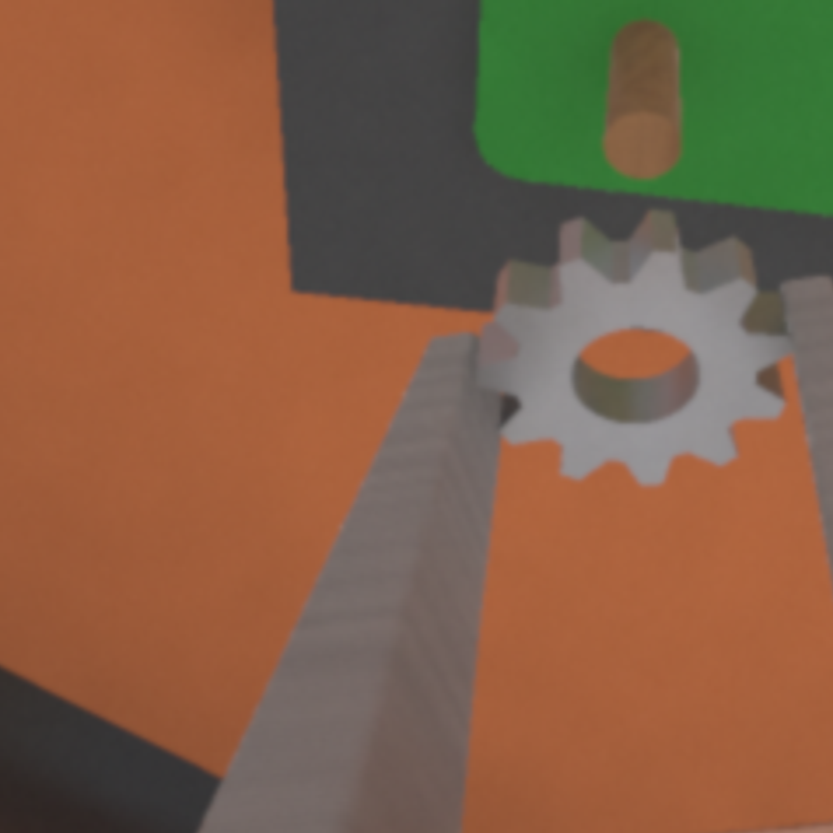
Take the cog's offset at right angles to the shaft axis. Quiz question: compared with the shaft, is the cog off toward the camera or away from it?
Toward it
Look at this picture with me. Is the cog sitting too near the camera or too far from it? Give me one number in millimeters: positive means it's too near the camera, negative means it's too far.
+4 mm
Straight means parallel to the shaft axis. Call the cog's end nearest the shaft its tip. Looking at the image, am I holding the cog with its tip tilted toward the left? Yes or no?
Yes
